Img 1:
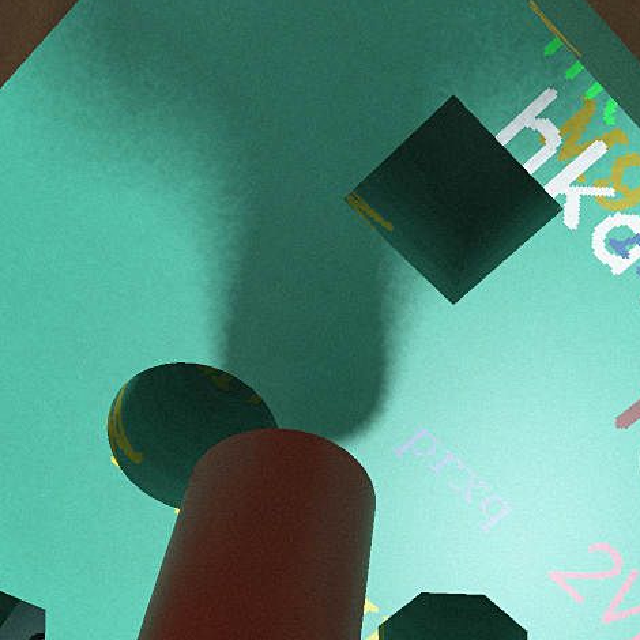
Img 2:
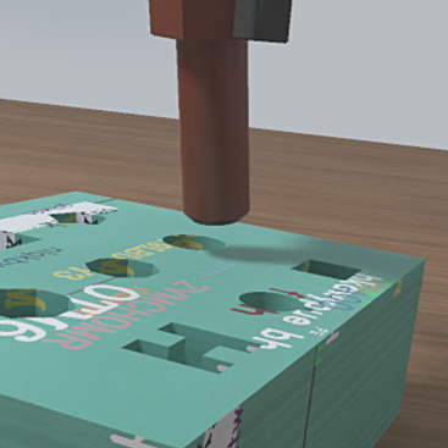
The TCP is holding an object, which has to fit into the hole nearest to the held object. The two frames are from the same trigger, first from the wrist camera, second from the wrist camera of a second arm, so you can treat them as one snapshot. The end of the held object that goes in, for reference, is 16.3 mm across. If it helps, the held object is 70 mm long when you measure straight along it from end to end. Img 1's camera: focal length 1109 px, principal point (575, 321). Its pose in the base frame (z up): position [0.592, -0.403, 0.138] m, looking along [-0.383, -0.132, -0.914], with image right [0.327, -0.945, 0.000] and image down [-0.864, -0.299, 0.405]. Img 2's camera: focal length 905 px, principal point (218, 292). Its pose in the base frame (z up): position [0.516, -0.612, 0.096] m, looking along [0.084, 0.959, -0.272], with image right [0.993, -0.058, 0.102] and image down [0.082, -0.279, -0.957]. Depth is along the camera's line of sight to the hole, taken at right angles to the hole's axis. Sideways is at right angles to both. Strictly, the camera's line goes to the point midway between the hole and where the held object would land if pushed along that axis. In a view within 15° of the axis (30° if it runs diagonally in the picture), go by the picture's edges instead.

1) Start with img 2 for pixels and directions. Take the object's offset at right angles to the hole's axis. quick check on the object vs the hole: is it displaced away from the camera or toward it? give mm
toward the camera, 10.1 mm

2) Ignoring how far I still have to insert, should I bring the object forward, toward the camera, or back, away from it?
I should bring it back.

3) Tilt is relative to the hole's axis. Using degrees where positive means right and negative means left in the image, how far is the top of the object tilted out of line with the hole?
-7°

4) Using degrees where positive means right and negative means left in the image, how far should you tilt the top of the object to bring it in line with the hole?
7°

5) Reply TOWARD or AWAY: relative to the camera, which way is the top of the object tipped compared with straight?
TOWARD

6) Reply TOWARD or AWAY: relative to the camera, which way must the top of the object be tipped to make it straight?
AWAY

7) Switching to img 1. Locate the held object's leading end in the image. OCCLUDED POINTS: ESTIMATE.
(286, 484)

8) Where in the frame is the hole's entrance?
(194, 439)

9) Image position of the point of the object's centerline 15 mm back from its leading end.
(258, 612)

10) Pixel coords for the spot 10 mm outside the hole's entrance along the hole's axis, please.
(159, 496)

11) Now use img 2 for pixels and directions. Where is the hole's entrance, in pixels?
(194, 242)

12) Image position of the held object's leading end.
(216, 217)

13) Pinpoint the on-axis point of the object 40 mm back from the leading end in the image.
(212, 48)

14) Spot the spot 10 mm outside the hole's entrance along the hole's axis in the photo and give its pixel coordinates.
(198, 203)

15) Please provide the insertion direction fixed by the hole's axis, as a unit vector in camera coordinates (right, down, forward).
[-0.10, 0.96, 0.27]

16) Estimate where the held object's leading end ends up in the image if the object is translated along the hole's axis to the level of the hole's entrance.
(212, 253)

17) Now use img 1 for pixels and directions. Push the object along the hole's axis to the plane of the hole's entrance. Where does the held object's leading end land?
(308, 435)

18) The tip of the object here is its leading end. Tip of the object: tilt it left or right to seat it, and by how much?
Right by 8°

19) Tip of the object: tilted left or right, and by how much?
Left by 8°
